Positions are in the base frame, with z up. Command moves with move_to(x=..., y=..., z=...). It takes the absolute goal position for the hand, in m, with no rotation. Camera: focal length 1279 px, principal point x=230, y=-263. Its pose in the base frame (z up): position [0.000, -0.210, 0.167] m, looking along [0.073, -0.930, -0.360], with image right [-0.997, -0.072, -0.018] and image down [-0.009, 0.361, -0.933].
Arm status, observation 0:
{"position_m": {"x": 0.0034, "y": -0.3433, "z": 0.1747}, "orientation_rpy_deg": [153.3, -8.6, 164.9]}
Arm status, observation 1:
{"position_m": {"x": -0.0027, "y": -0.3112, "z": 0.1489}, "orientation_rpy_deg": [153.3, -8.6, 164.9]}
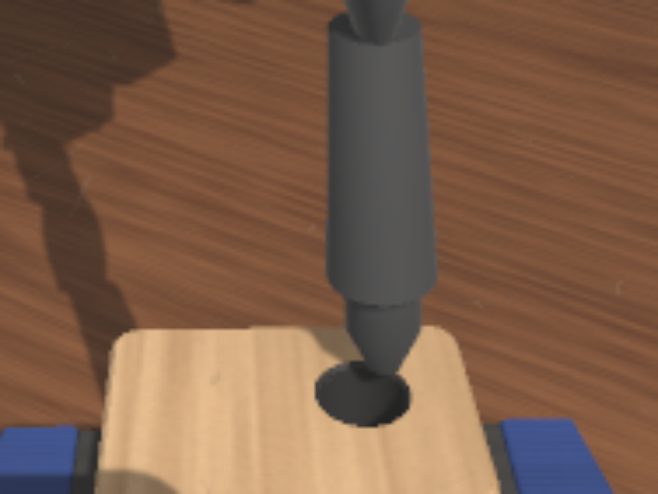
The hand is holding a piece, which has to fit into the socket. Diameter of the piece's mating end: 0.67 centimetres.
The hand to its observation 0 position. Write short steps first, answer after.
Now at {"x": -0.0027, "y": -0.3112, "z": 0.1489}
Move by {"x": 0.0061, "y": -0.0321, "z": 0.0258}
x: -0.0027 + 0.0061 = 0.0034
y: -0.3112 - 0.0321 = -0.3433
z: 0.1489 + 0.0258 = 0.1747
Final answer: move_to(x=0.0034, y=-0.3433, z=0.1747)

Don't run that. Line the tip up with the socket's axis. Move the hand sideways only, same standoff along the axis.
move_to(x=-0.0008, y=-0.3092, z=0.1493)
